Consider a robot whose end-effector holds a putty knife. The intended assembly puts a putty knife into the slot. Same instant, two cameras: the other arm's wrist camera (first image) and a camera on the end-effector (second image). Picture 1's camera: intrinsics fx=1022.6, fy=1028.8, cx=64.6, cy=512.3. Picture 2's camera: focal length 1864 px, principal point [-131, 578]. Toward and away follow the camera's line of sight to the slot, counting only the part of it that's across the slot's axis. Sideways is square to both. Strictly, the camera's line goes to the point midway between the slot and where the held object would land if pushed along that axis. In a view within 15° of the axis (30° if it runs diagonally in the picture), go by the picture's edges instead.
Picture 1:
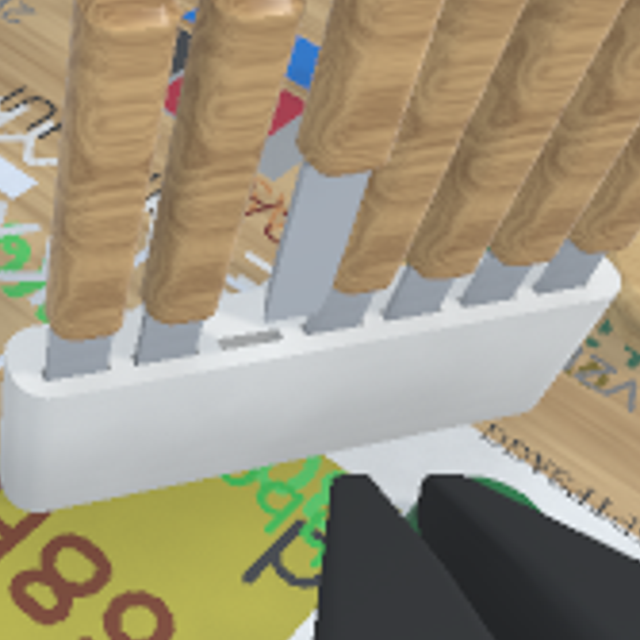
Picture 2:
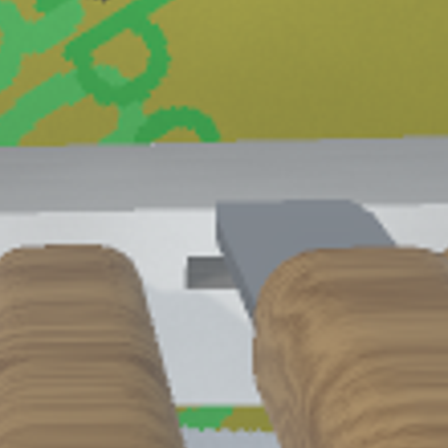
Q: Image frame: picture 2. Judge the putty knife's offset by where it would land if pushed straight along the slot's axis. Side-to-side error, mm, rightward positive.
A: -0.9 mm

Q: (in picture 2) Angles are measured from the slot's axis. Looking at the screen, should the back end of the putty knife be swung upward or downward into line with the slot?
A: upward

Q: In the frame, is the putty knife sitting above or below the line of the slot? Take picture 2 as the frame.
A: Above

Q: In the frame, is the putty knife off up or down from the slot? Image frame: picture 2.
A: up

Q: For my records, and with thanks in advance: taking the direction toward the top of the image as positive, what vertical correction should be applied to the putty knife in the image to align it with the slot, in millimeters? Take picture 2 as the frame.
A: -10.7 mm
